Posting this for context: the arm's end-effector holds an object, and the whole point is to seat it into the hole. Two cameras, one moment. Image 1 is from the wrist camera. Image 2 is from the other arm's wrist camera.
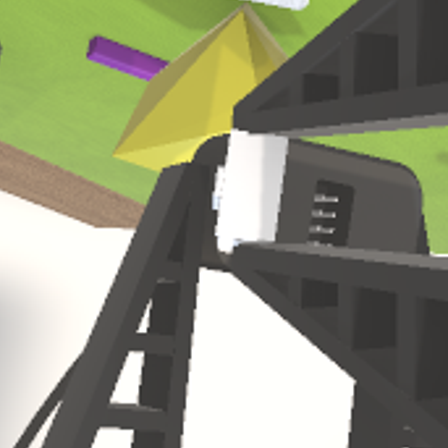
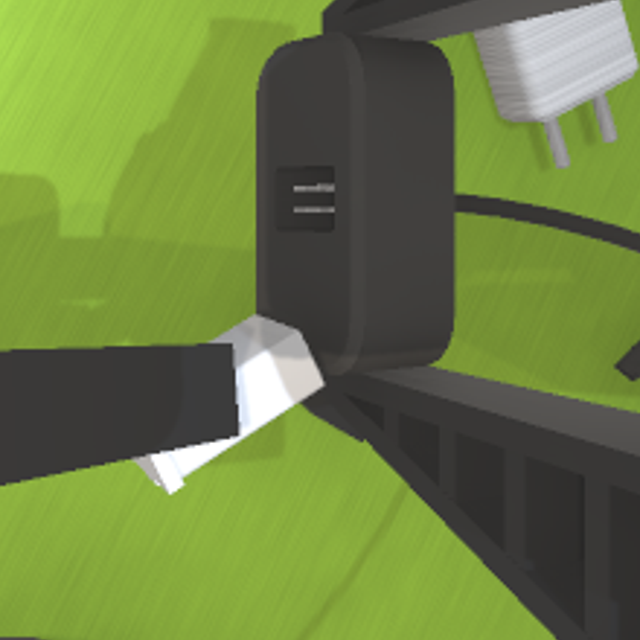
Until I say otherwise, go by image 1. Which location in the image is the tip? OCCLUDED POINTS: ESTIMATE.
(246,213)

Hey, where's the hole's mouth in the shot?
(330,222)

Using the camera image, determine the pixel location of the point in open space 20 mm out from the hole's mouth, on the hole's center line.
(395,226)

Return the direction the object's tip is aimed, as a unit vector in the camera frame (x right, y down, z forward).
[-0.03, 0.20, 0.98]

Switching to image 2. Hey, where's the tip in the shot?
(289,348)

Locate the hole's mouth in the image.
(303,199)

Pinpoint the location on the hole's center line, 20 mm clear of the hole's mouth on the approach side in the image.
(167,198)

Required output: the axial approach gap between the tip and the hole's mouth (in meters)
0.0031 m

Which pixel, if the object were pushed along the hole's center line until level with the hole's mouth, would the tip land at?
(309,346)

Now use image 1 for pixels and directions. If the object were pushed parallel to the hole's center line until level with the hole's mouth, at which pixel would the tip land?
(238,212)

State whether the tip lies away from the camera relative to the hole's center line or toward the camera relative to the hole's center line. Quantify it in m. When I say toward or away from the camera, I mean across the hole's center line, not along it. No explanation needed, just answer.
Toward, 0.0198 m

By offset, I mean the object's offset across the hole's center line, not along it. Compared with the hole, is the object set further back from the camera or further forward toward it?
Further forward

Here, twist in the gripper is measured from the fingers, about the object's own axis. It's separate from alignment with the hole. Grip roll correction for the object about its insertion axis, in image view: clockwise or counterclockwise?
counterclockwise

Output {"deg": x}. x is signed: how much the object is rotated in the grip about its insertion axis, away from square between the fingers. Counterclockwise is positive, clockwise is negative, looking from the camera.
{"deg": -8.2}

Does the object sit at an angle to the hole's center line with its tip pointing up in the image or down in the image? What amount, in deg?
Down, 10.5°

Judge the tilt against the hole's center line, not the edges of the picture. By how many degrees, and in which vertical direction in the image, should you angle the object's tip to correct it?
10.5° up

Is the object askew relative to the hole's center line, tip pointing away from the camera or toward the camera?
Away

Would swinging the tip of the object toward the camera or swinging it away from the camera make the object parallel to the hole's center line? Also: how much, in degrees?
Toward, 26.8°

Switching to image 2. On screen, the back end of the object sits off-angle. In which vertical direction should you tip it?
Up

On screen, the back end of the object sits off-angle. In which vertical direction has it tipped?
Down
